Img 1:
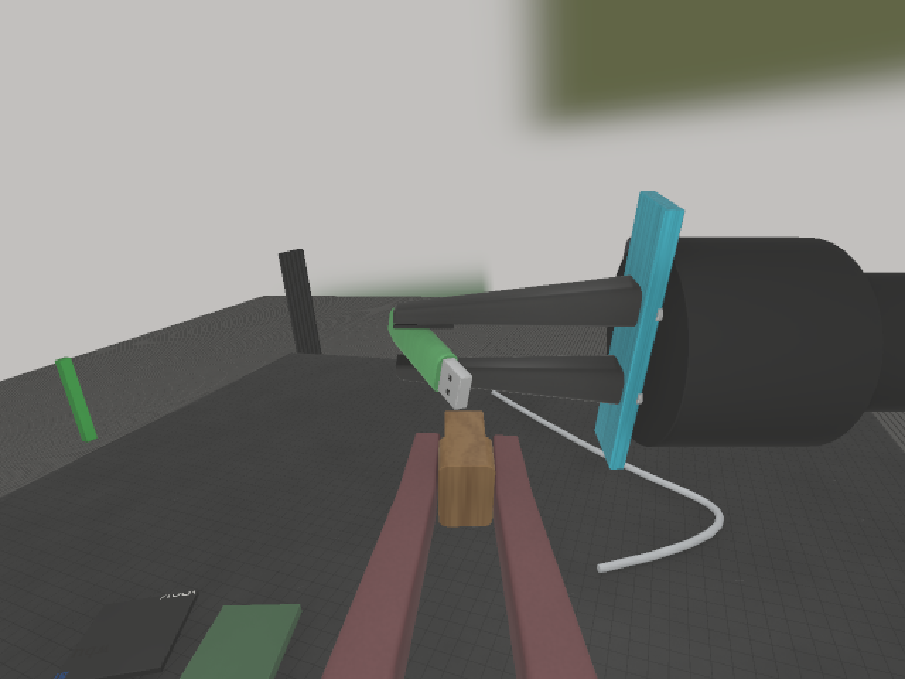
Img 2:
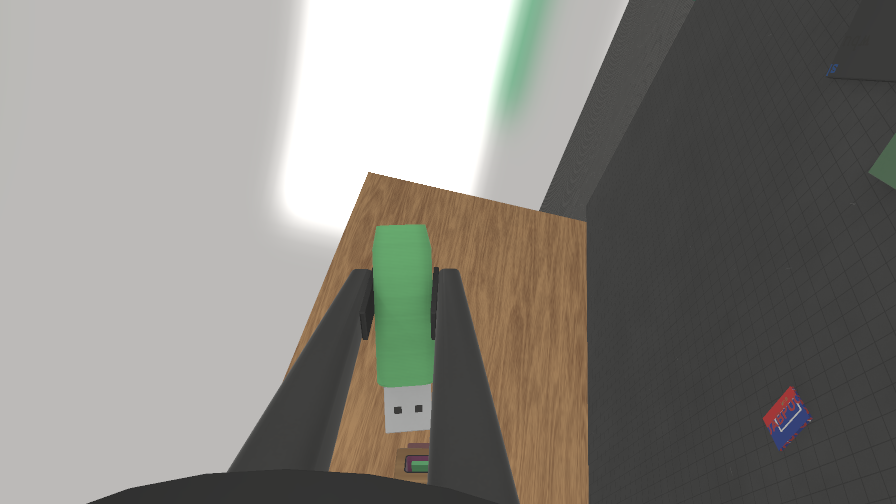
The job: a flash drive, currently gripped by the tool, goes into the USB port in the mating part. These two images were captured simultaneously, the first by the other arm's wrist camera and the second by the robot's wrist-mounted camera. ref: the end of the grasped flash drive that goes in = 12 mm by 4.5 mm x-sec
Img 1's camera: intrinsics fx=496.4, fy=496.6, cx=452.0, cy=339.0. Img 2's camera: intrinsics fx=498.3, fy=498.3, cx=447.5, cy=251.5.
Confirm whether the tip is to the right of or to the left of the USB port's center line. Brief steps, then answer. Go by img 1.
Tip at (463, 393), USB port at (463, 434)
Gap along the axis ≈ 13.9 mm
Pushed straight in, it lands at (465, 422)
Its miss has a component of 2.4 px right
Scale that way ≈ 3.43 px/mm
Offset = 2.4 / 3.43 = 0.7 mm
So: Right
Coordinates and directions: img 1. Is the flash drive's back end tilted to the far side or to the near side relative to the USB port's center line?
Near side
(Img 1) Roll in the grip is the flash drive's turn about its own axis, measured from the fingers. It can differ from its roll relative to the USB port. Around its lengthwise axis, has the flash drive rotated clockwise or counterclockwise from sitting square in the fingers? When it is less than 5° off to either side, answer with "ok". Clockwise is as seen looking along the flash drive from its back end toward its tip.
Counterclockwise
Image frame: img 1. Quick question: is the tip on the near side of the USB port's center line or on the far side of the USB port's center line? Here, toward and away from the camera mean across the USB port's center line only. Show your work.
Img 1: tip at (463, 393), USB port at (463, 434)
Img 2: tip at (408, 428), USB port at (428, 463)
Let g be the gap along the axis, d the offset away from img 1's camera, and s the offset to the right in img 1
s ≈ 0.7 mm
In img 1 it looks 12.6 mm out along the axis: 0.65 g - 0.76 d = 12.6
In img 2 it looks -4.8 mm across the axis (right is positive): 0.99 d - 0.13 s = -4.8
Solving: g = 13.8 mm, d = -4.8 mm
So: Near side
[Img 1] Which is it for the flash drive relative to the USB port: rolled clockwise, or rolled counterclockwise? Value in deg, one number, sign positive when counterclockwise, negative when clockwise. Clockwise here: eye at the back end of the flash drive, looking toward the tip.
9
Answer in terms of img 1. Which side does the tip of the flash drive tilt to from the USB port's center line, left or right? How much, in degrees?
28° right
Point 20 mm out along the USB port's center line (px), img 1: (461, 394)
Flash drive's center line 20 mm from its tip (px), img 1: (434, 361)
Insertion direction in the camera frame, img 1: [0.01, 0.50, -0.87]
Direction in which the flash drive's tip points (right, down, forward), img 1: [0.48, 0.47, -0.74]
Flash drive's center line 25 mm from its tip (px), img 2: (405, 332)
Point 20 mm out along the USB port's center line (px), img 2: (426, 410)
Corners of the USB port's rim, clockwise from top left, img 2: (406, 456), (451, 456), (451, 471), (405, 471)
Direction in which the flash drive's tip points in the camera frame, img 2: [0.04, 1.00, 0.00]
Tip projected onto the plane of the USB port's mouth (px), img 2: (411, 465)
